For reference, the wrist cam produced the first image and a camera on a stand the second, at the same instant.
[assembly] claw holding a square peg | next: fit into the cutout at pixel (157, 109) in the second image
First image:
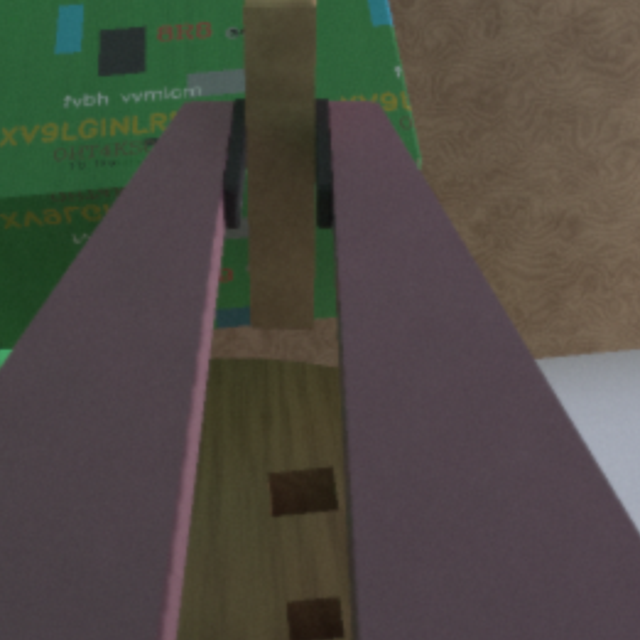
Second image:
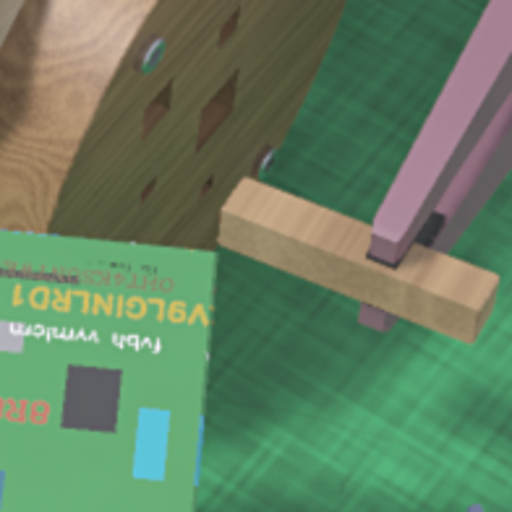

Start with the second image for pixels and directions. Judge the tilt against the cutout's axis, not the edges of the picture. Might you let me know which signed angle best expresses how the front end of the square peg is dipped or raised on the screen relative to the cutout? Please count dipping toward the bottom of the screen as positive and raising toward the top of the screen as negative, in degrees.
+7°
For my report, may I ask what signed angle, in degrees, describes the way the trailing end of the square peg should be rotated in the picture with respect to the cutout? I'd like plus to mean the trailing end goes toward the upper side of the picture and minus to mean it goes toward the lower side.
-7°
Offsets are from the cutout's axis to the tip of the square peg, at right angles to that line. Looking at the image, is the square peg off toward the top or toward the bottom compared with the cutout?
It's off toward the bottom of the image.
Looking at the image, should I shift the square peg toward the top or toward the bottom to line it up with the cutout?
Shift it toward the top of the image.
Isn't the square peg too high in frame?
No
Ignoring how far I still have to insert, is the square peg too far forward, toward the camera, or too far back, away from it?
It's too far forward.
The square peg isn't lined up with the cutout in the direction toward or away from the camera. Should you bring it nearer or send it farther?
Farther
